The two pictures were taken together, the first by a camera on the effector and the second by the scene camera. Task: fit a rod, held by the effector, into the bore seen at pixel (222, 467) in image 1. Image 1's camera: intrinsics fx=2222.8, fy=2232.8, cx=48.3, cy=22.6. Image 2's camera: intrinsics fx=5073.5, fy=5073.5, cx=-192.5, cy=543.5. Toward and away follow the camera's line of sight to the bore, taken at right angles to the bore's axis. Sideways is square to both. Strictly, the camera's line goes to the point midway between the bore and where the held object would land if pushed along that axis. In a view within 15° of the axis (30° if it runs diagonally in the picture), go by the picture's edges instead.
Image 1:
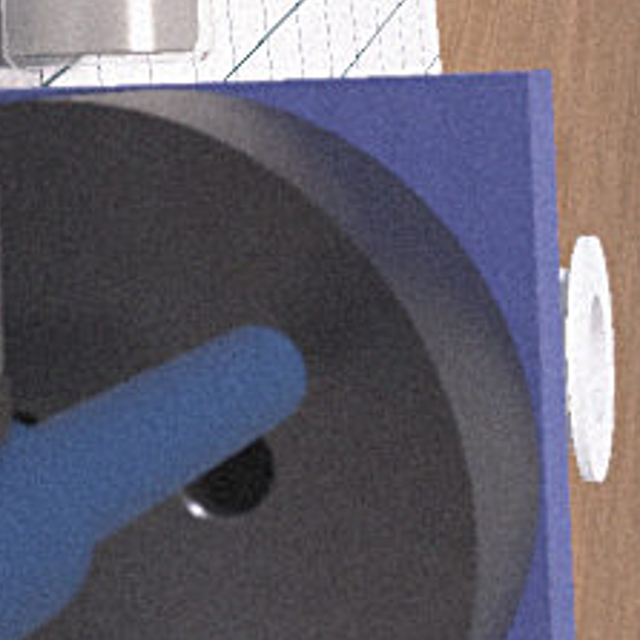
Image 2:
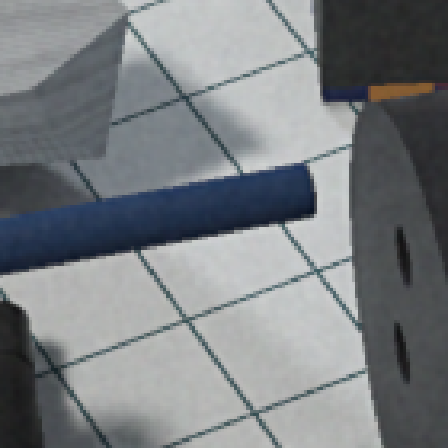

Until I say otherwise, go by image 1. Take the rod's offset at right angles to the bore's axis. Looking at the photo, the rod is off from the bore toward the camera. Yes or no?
Yes

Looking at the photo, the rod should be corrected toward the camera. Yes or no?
No

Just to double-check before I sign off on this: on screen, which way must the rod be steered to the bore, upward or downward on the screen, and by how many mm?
Downward, 3.3 mm
